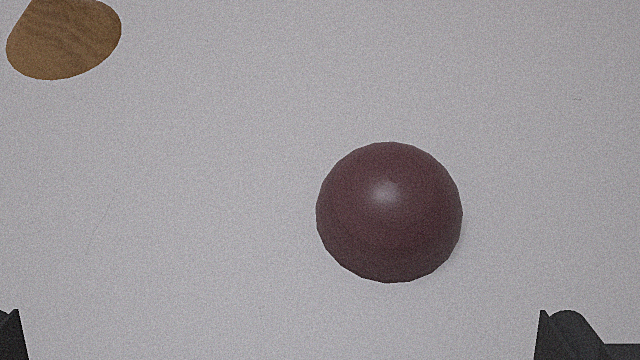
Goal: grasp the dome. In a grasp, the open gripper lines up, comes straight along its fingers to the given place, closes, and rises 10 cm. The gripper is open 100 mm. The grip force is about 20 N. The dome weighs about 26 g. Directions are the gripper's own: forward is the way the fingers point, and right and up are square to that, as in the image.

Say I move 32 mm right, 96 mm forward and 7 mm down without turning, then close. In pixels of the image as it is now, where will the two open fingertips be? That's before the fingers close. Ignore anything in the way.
(252, 195) and (528, 195)

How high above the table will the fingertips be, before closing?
12 mm

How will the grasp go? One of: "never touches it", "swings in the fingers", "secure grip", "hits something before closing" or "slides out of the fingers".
secure grip

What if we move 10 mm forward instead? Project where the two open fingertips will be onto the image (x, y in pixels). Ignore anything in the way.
(48, 310) and (519, 311)
